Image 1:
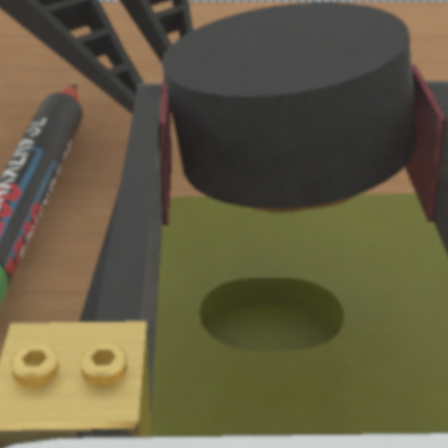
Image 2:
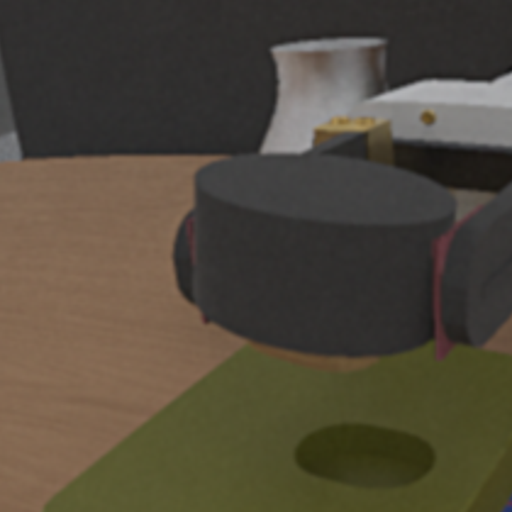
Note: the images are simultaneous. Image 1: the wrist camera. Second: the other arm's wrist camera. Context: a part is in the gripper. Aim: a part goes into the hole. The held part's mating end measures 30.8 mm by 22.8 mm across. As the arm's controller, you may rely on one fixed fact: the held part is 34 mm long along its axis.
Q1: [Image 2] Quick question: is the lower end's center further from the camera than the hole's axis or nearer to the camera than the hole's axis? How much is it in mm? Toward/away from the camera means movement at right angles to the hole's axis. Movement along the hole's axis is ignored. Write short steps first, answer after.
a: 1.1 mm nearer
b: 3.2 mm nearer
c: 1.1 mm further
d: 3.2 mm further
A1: Image 2: lower end at x=313, y=340, hole at x=364, y=454
Image 1: lower end at x=301, y=181, hole at x=271, y=312
Let g be the gap along the axis, d the offset away from image 2's camera, and s the offset to the right in image 2
s ≈ -9.1 mm
In image 2 it looks 23.8 mm out along the axis: 0.85 g + 0.53 d + 0.01 s = 23.8
In image 1 it looks 28.1 mm out along the axis: 0.77 g - 0.52 d - 0.36 s = 28.1
Solving: g = 30.1 mm, d = -3.2 mm
Answer: b
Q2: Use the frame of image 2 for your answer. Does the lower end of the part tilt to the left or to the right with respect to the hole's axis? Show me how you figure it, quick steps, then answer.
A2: Lower end at x=313, y=340
30 mm back along its center line: x=322, y=202
If it were straight, that would be at x=299, y=200
The difference has a component of 23.3 px to the right
At about 5.32 px/mm, that's 23.3 / 5.32 = 4.4 mm
Its upper end leans asin(4.4 / 30) = 8° that way, so its lower end points to the left
Answer: Left
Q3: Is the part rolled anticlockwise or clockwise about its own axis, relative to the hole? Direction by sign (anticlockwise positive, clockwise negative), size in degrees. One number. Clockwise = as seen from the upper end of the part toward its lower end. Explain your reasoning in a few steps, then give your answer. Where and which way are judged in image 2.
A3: Across its lower end, its midline runs from x=253, y=323 to x=376, y=360
Matched to the hole, that would run from x=253, y=323 to x=376, y=360
So it's rolled about 0°
Answer: 0
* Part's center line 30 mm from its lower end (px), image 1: x=285, y=60
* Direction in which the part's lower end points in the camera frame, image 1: [0.15, 0.89, 0.43]
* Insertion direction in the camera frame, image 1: [0.01, 0.92, 0.40]
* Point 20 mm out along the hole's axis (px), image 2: x=359, y=374
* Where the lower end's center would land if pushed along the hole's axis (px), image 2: x=324, y=463
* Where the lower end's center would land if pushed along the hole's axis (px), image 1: x=296, y=291
